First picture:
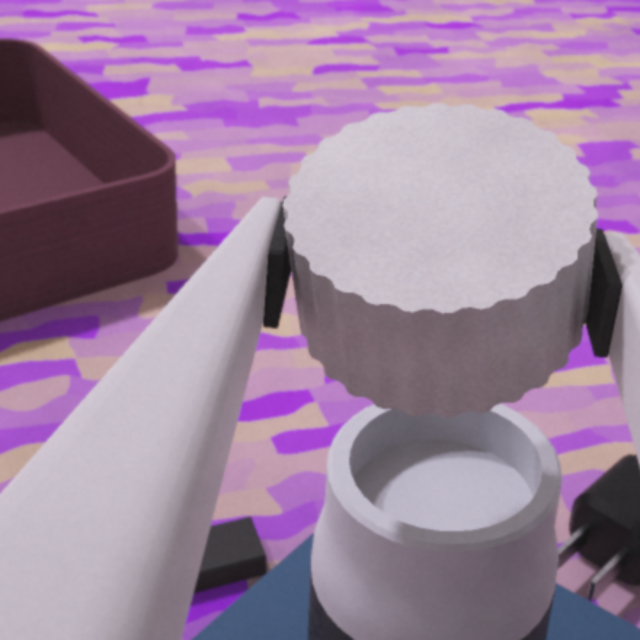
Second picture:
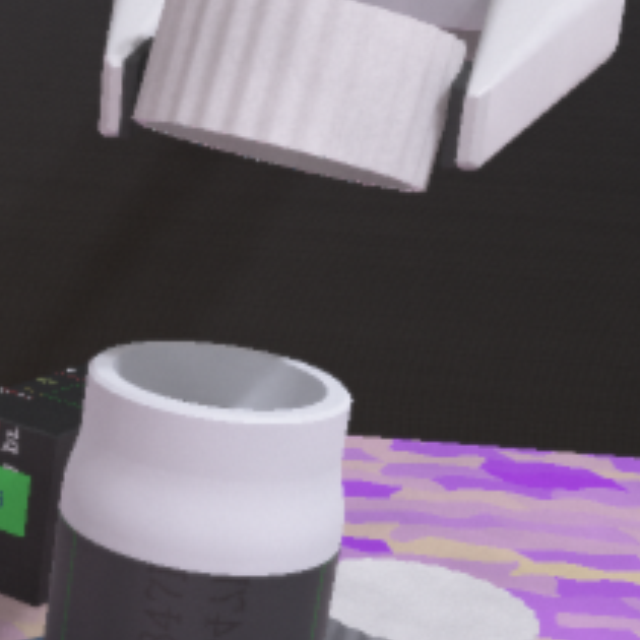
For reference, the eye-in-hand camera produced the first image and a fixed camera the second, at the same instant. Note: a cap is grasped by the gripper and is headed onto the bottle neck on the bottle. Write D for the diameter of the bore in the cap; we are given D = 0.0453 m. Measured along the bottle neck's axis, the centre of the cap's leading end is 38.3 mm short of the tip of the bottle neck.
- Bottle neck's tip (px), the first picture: [446, 460]
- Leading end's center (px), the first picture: [444, 301]
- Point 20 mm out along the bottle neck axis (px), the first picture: [455, 375]
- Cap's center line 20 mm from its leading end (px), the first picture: [442, 215]
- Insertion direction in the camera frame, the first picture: [-0.11, 0.88, 0.46]
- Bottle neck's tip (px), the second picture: [219, 376]
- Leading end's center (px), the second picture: [276, 155]
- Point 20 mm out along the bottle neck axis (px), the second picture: [235, 263]
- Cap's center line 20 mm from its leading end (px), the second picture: [309, 36]
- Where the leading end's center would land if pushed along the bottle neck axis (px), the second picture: [244, 375]
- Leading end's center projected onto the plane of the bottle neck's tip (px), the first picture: [426, 473]
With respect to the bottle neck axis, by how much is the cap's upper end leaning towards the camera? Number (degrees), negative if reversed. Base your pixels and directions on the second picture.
-13
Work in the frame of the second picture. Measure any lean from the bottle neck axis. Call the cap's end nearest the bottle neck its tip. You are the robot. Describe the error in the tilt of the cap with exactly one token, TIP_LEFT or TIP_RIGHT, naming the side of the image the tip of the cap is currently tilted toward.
TIP_LEFT
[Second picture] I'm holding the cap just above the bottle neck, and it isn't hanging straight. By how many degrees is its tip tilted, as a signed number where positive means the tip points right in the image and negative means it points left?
-7°
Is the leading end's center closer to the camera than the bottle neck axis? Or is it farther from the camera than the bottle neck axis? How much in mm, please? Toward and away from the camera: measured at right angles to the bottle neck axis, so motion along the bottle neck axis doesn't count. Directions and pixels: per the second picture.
Farther, 3 mm
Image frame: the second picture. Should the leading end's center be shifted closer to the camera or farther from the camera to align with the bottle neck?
Closer
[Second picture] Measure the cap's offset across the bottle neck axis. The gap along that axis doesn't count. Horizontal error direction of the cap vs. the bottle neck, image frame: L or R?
R
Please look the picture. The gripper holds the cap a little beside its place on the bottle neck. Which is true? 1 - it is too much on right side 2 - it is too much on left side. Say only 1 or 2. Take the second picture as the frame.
1
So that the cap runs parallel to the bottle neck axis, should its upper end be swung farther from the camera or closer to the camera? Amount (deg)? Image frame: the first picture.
Farther, 14°
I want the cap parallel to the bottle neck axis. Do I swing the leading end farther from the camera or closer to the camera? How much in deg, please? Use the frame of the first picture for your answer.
Closer, 14°
